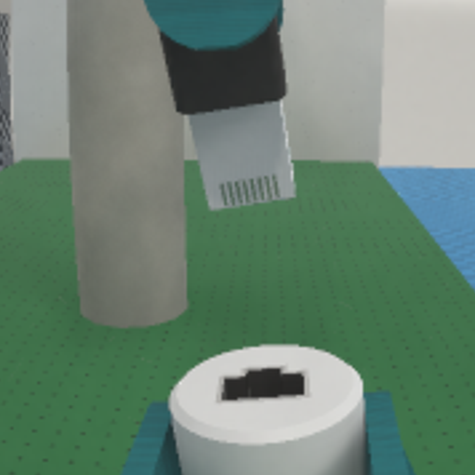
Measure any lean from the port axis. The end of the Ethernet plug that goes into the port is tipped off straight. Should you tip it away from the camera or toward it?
toward
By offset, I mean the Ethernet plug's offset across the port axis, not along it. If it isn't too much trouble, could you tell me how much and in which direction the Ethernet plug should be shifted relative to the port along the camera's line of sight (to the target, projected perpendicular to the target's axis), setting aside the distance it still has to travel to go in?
1.8 mm toward the camera
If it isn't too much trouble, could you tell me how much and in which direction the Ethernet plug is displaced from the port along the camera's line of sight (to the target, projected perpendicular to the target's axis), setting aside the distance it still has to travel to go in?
1.8 mm away from the camera
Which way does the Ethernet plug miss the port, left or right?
right
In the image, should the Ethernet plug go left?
Yes
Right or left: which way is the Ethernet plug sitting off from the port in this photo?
right
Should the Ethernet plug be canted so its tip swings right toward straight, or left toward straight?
Left
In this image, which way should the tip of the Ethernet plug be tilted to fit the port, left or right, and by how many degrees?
Left, 6 degrees
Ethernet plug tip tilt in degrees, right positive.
6
